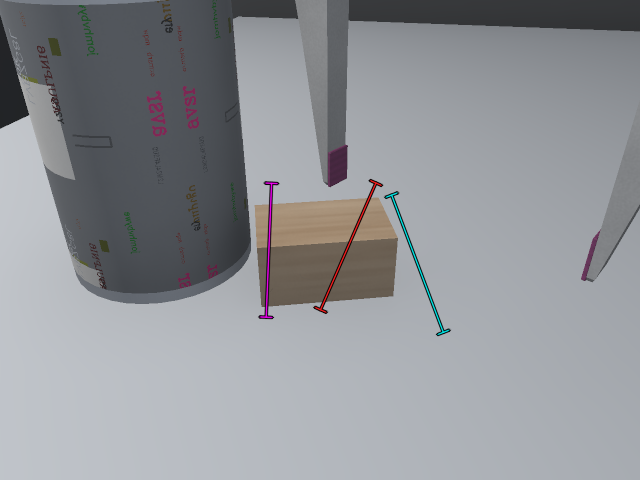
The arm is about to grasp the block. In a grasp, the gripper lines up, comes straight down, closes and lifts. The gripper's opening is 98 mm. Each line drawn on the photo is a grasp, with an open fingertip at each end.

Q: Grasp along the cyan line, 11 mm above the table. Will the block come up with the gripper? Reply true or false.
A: false
